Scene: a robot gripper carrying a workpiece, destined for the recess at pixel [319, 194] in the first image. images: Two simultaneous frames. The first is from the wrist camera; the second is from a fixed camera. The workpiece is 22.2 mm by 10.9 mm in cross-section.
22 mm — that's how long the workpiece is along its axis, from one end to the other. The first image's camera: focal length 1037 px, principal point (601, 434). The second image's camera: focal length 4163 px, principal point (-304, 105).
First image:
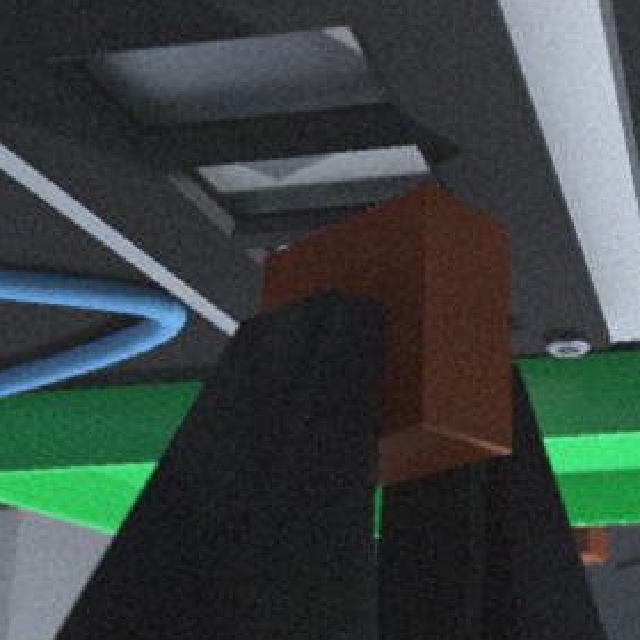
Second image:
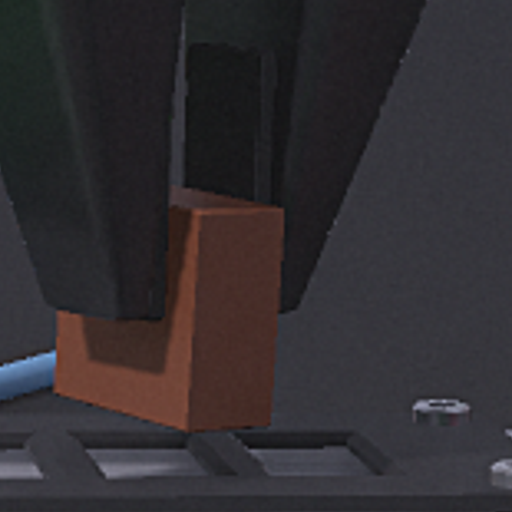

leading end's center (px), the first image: (384, 240)
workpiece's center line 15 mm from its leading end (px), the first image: (380, 387)
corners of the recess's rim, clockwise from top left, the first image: (179, 177), (415, 153), (448, 210), (235, 230)
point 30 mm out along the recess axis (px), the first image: (310, 493)
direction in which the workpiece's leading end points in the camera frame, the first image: [-0.04, -0.95, 0.30]
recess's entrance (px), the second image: (149, 453)
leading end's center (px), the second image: (160, 411)
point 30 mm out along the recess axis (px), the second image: (154, 168)
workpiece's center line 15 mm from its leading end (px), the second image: (169, 267)
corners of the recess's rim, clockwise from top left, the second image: (79, 433), (186, 433), (223, 473), (111, 474)
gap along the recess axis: 5.6 mm
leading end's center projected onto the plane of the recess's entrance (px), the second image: (159, 465)
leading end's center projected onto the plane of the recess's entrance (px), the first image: (384, 188)
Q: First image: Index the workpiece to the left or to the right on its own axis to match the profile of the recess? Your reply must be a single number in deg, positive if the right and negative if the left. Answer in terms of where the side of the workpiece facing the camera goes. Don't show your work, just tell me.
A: 29
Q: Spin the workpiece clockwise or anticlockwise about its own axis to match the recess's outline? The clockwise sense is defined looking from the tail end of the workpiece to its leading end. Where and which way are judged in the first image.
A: clockwise
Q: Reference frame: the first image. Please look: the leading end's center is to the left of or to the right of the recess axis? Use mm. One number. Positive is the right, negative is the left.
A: 6.2
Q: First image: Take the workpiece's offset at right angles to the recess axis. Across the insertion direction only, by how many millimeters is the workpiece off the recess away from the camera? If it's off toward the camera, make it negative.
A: -2.3 mm
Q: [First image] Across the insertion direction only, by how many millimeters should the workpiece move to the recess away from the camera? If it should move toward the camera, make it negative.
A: +2.3 mm
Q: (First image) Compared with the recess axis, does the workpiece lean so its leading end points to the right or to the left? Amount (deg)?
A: 1 deg right
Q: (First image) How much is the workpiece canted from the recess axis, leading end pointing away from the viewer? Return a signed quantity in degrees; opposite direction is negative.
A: 3
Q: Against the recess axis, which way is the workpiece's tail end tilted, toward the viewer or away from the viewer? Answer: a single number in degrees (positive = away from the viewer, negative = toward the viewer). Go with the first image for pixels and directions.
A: -3
